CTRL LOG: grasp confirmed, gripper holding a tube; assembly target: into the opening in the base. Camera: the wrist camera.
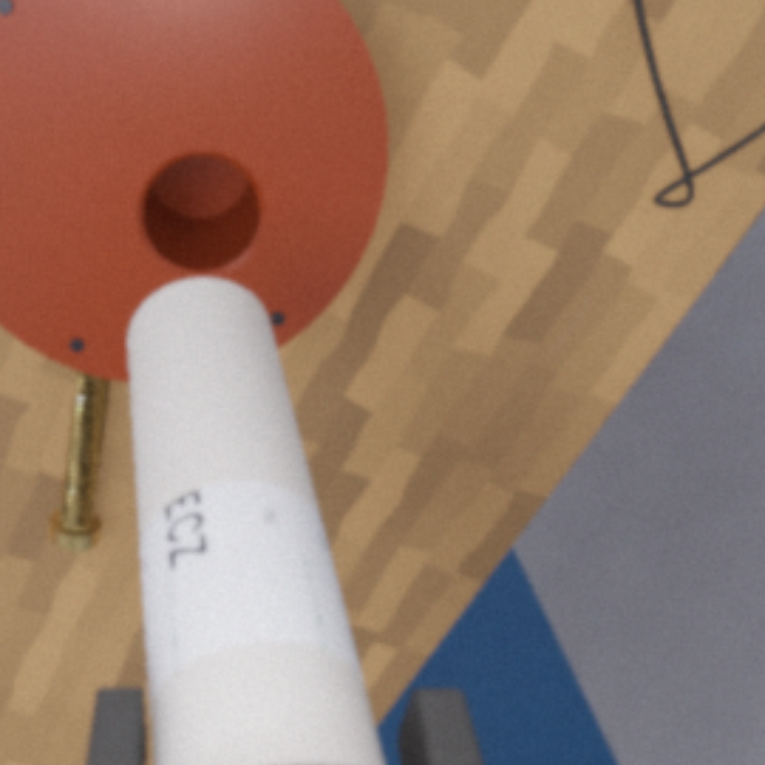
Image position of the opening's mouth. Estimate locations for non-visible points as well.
(201,217)
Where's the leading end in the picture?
(199,337)
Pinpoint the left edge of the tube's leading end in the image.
(135,342)
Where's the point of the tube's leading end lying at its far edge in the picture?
(199,388)
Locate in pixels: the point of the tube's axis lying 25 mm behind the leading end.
(212,422)
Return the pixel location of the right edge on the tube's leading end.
(262,332)
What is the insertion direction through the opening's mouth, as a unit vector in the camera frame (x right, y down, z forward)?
[0.02, -0.51, 0.86]
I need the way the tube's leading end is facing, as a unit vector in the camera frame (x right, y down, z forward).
[-0.06, -0.65, 0.75]
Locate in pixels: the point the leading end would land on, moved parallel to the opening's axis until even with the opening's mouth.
(196,211)
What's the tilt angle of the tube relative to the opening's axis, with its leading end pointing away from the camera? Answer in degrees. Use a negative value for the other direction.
-11
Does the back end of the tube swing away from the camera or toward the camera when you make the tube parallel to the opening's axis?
toward
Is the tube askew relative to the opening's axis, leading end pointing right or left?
left
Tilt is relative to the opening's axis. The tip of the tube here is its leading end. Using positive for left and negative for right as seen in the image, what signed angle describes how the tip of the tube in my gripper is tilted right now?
4°
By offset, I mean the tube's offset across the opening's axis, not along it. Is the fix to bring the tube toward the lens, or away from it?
Away from the lens, 1 mm.
